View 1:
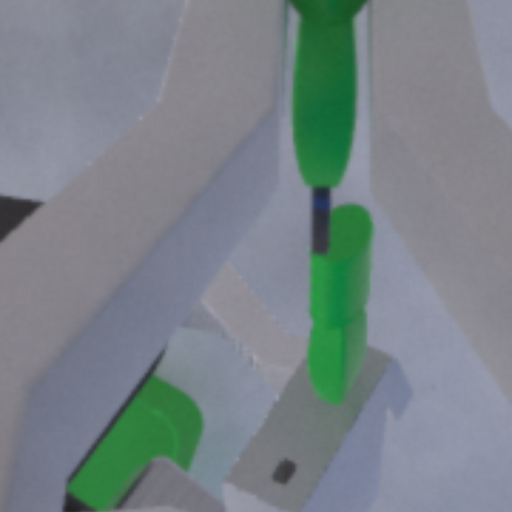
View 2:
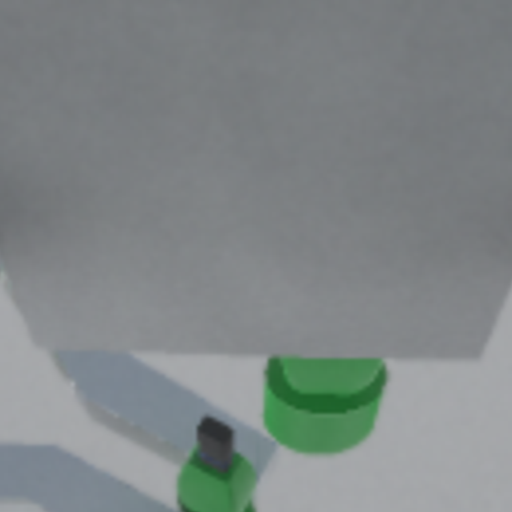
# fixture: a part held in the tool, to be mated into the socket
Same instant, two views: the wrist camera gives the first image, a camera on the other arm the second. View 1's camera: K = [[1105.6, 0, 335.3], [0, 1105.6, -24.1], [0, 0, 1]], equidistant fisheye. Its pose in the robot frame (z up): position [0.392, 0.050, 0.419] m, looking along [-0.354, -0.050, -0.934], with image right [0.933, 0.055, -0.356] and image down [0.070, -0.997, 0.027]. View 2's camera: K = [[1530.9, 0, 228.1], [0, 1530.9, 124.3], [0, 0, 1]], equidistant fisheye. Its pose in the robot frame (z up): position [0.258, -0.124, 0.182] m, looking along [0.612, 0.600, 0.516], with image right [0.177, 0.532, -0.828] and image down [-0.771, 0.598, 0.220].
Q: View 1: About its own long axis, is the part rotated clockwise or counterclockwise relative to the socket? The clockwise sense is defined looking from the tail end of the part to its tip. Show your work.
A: Across its tip, its midline runs from [310, 241] to [329, 242]
Matched to the socket, that would run from [311, 238] to [328, 245]
So it's rolled about 27° counterclockwise
Answer: counterclockwise
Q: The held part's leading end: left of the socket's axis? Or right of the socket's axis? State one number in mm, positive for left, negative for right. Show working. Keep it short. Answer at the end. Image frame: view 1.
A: Tip at [320, 242], socket at [284, 471]
Gap along the axis ≈ 59.1 mm
Pushed straight in, it lands at [316, 446]
Its miss has a component of 32.4 px right
Scale that way ≈ 5.82 px/mm
Offset = 32.4 / 5.82 = 5.6 mm
Answer: -5.6
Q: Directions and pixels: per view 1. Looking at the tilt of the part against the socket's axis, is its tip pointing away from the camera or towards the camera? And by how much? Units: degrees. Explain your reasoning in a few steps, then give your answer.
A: Tip at [320, 242]
30 mm back along its center line: [325, 81]
If it were straight, that would be at [322, 78]
The difference has a component of 3.2 px towards the camera
At about 6.15 px/mm, that's 3.2 / 6.15 = 0.5 mm
Its tail end leans asin(0.5 / 30) = 1° that way, so its tip points away from the camera
Answer: away, 1°
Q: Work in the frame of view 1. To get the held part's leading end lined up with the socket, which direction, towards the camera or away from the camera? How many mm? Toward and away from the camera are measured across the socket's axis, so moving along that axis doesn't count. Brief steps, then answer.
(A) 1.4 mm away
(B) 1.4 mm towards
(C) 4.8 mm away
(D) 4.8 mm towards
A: View 1: tip at [320, 242], socket at [284, 471]
View 2: tip at [215, 429], socket at [123, 261]
Let g be the gap along the axis, d the offset away from view 1's camera, and s the offset to the right in view 1
s ≈ 5.6 mm
In view 1 it looks 30.1 mm out along the axis: 0.44 g + 0.9 d - 0.03 s = 30.1
In view 2 it looks 7.3 mm across the axis (right is positive): 0.74 d + 0.67 s = 7.3
Solving: g = 59.0 mm, d = 4.8 mm
Answer: D
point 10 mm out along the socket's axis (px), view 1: [283, 445]
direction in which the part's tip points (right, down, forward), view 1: [-0.03, 0.77, 0.63]
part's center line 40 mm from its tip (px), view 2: [216, 501]
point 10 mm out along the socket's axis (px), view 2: [130, 303]
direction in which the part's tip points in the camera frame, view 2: [0.00, -0.45, -0.89]
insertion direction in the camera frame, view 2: [-0.01, -0.46, -0.89]
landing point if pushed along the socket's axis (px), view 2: [204, 237]
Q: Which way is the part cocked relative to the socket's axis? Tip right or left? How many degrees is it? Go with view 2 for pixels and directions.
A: right, 1°
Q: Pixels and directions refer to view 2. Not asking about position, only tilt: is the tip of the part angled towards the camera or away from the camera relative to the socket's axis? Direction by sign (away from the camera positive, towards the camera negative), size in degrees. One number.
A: -1
